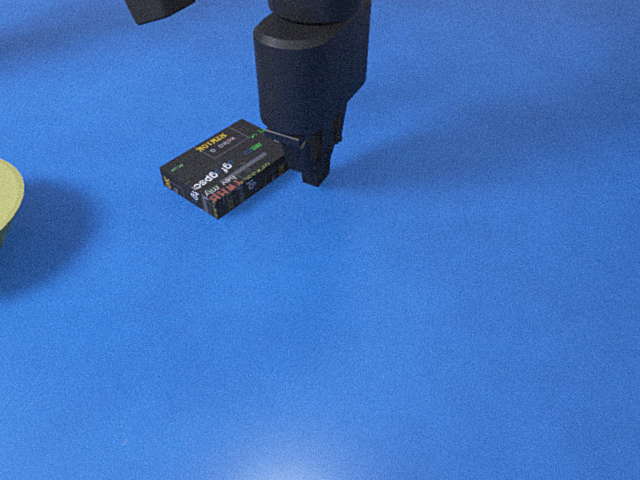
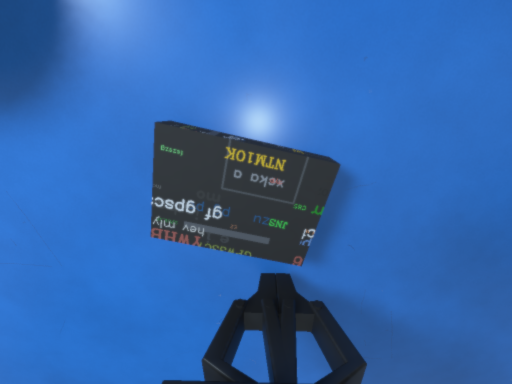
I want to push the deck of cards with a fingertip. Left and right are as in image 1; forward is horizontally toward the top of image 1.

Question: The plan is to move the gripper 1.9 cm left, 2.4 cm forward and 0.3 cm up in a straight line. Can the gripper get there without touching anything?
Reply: No.
